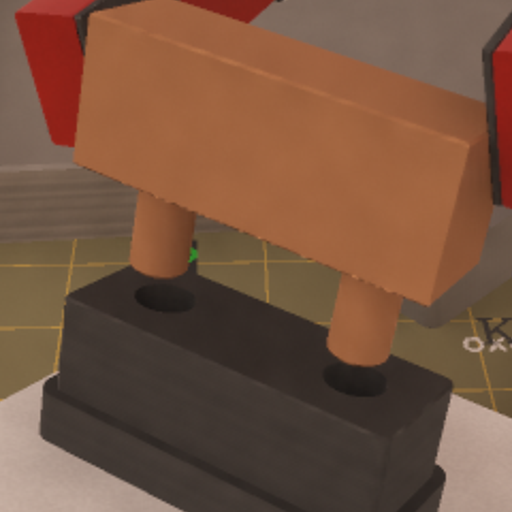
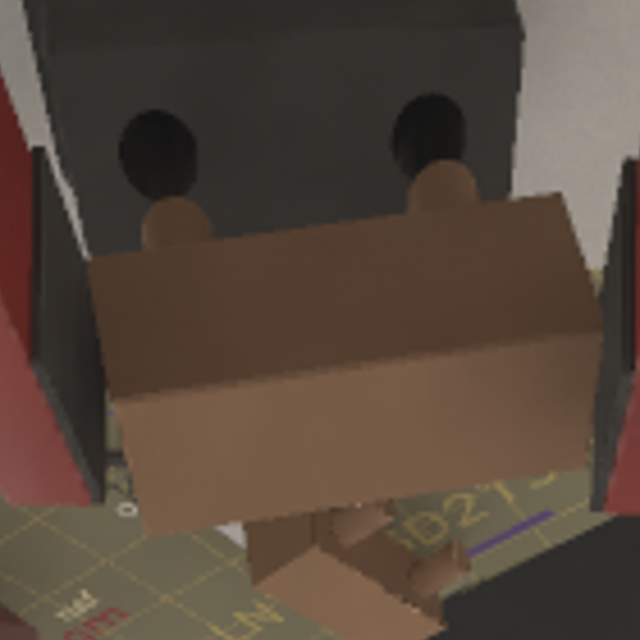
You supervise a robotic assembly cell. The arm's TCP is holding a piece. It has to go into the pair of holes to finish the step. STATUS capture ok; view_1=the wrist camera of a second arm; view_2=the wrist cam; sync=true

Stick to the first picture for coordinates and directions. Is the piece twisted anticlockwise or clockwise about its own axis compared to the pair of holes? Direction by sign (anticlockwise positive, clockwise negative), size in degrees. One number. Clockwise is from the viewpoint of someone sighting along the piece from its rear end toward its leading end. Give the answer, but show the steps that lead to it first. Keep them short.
Across its leading end, its midline runs from [135, 256] to [383, 364]
Matched to the pair of holes, that would run from [138, 255] to [381, 366]
So it's rolled about 2° anticlockwise
Answer: 2
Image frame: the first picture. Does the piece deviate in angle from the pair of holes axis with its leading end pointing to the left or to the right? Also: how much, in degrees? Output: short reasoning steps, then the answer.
Leading end at [254, 308]
30 mm back along its center line: [293, 101]
If it were straight, that would be at [287, 98]
The difference has a component of 5.7 px to the right
At about 7.94 px/mm, that's 5.7 / 7.94 = 0.7 mm
Its rear end leans asin(0.7 / 30) = 1° that way, so its leading end points to the left
Answer: 1° left
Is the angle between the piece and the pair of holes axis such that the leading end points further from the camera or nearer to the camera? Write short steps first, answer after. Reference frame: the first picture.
If it were straight, the piece would be seen about 64° from end-on
It's seen about 62° from end-on
Its rear end leans 64 - 62 = 2° nearer to the camera, so its leading end points further from the camera
Answer: Further
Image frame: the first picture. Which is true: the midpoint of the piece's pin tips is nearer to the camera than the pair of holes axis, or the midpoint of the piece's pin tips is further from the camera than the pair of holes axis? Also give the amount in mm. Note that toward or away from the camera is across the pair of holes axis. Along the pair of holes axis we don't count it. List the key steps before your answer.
The first picture: leading end at [254, 308], pair of holes at [256, 337]
The second picture: leading end at [310, 214], pair of holes at [295, 148]
Let g be the gap along the axis, d the offset away from the first picture's camera, and s the offset to the right in the first picture
s ≈ -1.0 mm
In the first picture it looks 3.8 mm out along the axis: 0.89 g + 0.47 d = 3.8
In the second picture it looks 5.9 mm out along the axis: 0.51 g - 0.82 d - 0.28 s = 5.9
Solving: g = 5.9 mm, d = -3.2 mm
Answer: 3.2 mm nearer
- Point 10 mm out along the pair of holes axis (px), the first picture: [267, 273]
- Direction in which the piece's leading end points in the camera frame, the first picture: [-0.18, 0.89, 0.42]
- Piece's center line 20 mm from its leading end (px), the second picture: [341, 338]
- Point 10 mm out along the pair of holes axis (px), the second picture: [308, 207]
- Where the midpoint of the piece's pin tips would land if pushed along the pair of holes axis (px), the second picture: [303, 180]
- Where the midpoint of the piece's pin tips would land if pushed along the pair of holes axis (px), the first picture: [248, 346]
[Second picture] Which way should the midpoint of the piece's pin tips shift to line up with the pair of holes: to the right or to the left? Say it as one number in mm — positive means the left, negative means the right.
0.1
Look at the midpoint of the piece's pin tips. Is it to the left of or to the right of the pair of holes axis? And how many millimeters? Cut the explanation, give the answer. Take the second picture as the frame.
0.1 mm right
